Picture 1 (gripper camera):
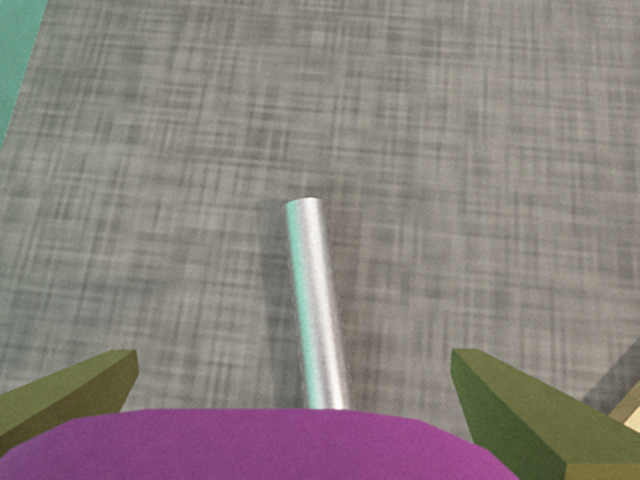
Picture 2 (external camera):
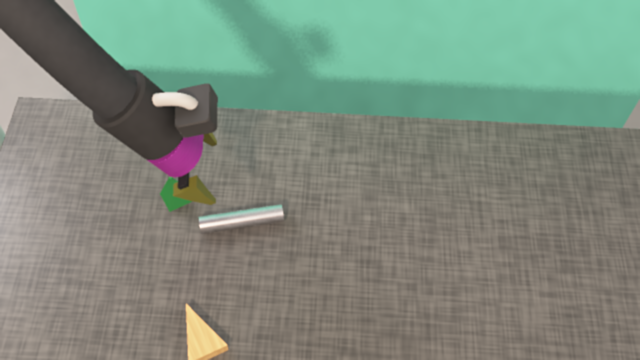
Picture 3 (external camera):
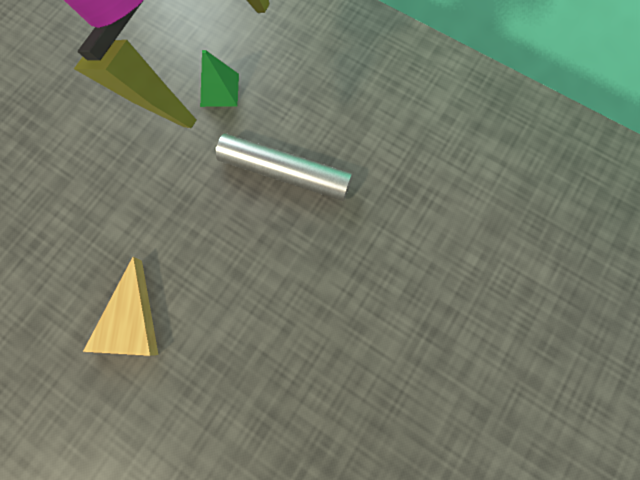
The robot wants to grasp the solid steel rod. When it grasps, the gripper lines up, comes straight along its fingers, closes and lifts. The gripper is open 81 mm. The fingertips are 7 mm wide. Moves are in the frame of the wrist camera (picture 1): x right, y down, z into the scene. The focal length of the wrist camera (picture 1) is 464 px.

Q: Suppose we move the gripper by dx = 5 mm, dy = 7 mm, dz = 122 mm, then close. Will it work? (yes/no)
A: yes
